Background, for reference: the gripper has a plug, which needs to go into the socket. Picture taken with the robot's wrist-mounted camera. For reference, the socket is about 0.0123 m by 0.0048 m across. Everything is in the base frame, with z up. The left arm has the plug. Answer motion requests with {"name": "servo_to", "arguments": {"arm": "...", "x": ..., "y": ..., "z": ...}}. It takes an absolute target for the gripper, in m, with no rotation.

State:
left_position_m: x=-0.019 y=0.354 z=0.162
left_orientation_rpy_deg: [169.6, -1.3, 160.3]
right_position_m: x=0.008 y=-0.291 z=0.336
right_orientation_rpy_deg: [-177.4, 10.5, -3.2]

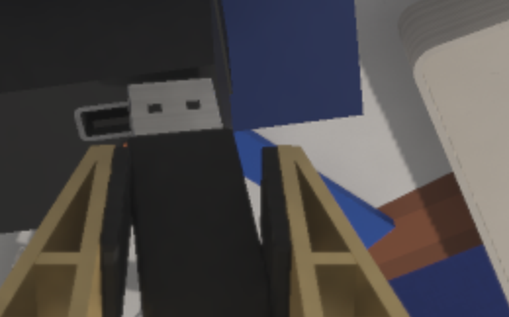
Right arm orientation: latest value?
[-177.4, 10.5, -3.2]

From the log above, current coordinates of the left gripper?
x=-0.019 y=0.354 z=0.162
